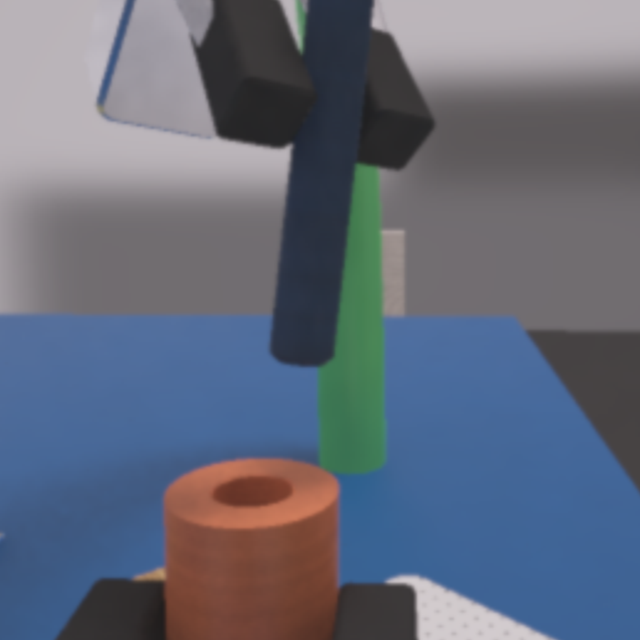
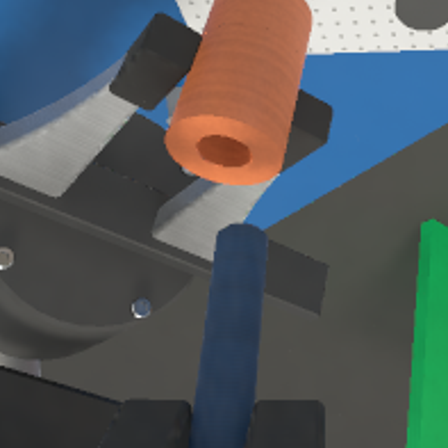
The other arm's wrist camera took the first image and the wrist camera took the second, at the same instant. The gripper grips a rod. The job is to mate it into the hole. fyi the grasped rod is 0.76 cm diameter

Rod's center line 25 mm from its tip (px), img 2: [223, 414]
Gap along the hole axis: 13.7 mm
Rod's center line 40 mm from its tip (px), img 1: [339, 12]
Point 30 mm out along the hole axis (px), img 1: [252, 221]
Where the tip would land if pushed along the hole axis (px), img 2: [261, 155]
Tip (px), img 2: [243, 232]
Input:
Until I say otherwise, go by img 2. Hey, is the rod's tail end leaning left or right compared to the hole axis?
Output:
Right
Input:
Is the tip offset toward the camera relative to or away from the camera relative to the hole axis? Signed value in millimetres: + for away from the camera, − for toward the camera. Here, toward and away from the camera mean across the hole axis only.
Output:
-1.9
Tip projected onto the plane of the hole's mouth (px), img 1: [300, 476]
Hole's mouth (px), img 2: [224, 152]
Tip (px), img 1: [300, 361]
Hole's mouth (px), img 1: [253, 489]
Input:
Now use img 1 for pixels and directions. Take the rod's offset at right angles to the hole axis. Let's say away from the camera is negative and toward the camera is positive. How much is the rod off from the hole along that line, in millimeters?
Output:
-3.1 mm
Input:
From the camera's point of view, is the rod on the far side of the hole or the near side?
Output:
The far side
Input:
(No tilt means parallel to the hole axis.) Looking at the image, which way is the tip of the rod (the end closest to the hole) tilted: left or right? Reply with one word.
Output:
left
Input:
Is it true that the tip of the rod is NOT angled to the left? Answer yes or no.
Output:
no
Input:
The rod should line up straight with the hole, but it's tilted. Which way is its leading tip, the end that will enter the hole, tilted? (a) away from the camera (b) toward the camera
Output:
b
